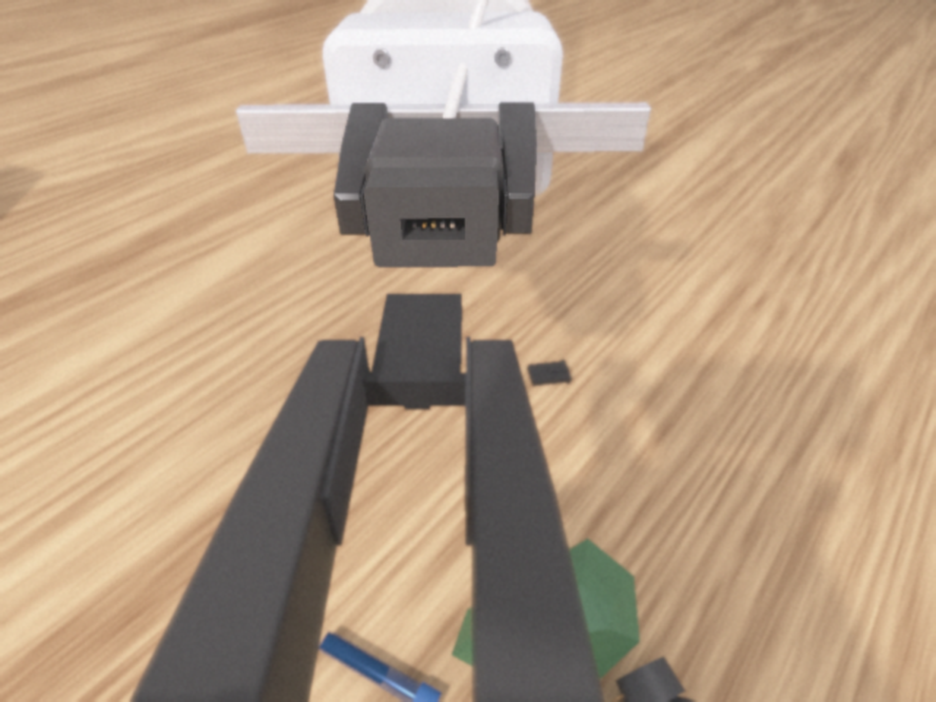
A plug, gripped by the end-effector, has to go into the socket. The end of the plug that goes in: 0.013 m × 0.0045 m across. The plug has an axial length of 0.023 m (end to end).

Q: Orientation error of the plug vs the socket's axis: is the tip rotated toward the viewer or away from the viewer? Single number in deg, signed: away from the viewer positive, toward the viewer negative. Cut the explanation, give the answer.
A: 0

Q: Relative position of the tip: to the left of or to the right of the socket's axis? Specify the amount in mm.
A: 0 mm

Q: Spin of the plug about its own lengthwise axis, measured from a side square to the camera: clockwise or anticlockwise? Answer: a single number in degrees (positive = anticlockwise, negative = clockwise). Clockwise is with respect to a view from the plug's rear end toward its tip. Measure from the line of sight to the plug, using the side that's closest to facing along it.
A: +8
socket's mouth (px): [433, 229]
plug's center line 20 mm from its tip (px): [416, 382]
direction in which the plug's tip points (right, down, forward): [0.00, -0.65, 0.76]
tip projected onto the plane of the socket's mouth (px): [433, 229]
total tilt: 0°
